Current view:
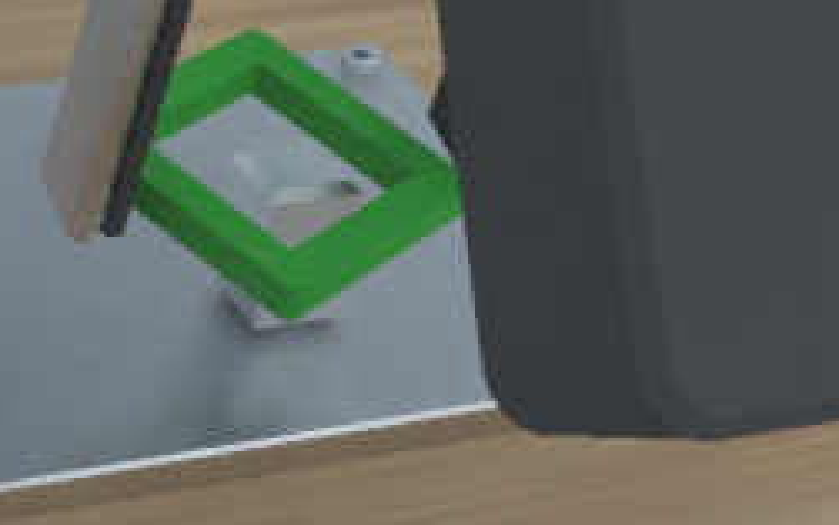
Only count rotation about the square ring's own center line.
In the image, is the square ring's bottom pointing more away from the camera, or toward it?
away

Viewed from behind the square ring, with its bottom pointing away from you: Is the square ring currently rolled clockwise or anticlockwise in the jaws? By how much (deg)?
27° anticlockwise

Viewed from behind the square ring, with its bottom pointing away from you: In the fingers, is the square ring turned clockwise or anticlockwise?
anticlockwise

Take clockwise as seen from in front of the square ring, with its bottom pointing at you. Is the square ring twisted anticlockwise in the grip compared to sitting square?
no

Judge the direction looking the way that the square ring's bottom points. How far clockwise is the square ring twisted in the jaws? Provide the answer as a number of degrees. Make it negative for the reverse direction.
-27
